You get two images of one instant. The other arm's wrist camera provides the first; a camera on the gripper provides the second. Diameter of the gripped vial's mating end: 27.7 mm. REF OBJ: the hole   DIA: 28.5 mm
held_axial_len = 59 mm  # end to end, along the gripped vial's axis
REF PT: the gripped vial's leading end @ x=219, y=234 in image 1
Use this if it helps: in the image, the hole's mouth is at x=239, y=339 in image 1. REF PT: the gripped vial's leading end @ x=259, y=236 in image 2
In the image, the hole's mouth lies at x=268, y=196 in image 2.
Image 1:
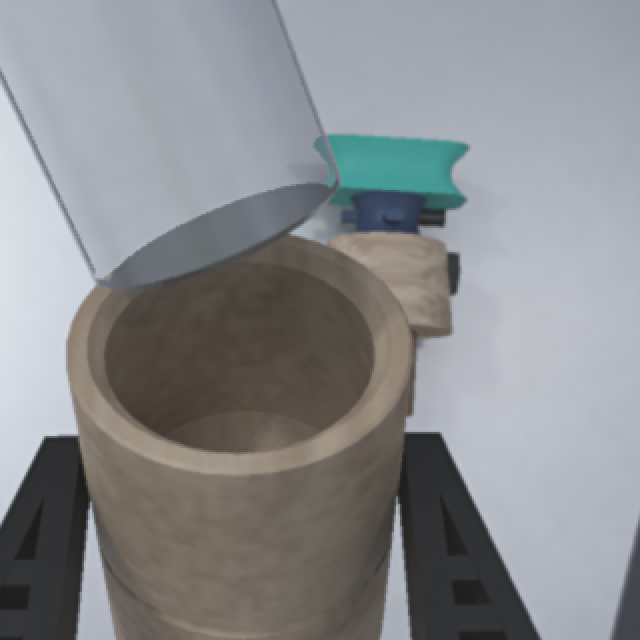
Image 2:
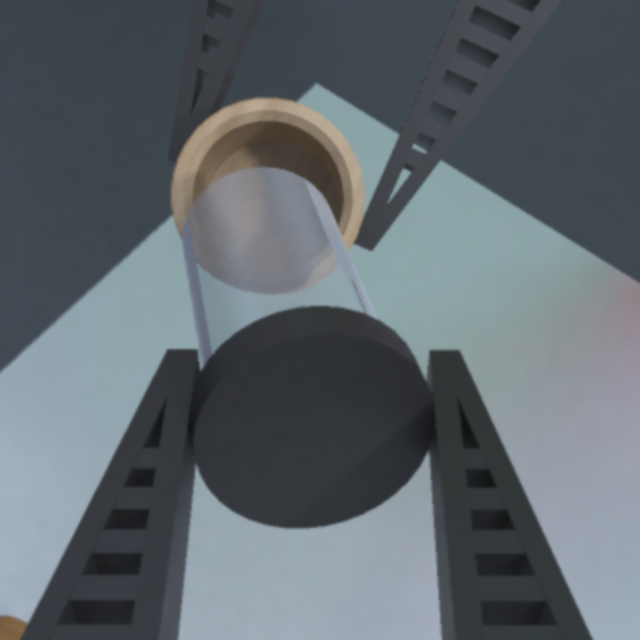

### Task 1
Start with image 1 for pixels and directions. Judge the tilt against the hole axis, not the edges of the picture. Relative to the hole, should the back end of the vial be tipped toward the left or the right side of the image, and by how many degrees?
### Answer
Toward the right side, 20 degrees
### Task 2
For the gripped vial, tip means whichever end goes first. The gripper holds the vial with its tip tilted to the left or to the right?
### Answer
The tip is tilted to the right.
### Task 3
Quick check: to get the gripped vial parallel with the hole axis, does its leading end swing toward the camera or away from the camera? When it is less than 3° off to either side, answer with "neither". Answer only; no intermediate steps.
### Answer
away
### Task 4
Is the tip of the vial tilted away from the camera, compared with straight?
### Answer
No
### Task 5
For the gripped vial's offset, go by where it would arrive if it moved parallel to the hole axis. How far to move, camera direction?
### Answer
7.8 mm toward the camera.
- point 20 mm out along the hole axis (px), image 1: x=234, y=182
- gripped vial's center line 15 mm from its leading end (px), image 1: x=161, y=95
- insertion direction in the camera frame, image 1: [0.00, 0.63, 0.78]
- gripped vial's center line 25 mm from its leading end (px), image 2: x=279, y=307
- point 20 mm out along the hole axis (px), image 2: x=262, y=185
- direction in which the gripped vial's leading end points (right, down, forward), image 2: [-0.19, -0.58, 0.79]
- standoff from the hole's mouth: 7.5 mm
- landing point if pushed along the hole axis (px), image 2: x=261, y=239
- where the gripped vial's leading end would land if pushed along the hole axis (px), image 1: x=222, y=289
